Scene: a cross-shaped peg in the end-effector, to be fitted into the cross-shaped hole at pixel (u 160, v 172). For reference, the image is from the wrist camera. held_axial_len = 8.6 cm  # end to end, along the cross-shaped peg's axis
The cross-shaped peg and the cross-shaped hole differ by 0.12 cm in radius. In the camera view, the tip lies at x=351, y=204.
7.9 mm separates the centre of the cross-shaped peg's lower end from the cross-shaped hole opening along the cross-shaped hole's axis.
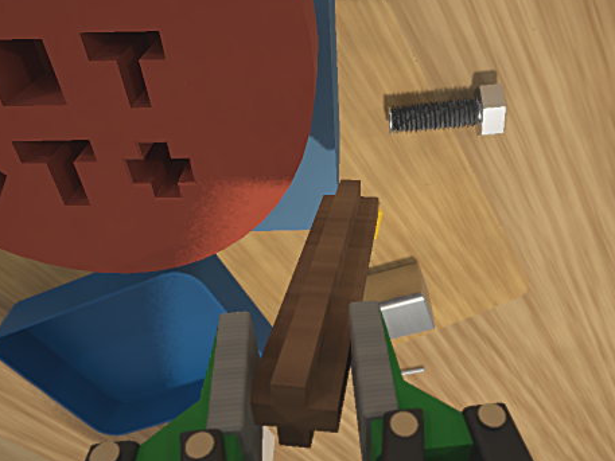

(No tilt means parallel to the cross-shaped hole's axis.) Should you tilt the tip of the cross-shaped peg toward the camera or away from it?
toward

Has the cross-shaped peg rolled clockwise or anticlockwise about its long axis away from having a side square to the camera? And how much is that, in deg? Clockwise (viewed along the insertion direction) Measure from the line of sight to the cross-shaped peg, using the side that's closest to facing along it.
anticlockwise, 15 deg

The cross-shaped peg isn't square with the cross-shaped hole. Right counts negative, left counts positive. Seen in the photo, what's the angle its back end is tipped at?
10°

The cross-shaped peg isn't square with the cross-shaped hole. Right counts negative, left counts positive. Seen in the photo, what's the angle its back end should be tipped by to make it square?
-10°

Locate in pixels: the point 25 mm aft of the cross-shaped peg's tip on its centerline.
x=339, y=246

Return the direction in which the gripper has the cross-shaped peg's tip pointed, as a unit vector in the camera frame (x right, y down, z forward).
[0.13, -0.56, 0.82]

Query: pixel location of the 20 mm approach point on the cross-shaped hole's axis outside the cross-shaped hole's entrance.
x=142, y=206

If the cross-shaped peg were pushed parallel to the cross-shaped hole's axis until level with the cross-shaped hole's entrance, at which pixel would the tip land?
x=350, y=191

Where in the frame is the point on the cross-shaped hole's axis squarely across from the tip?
x=153, y=185
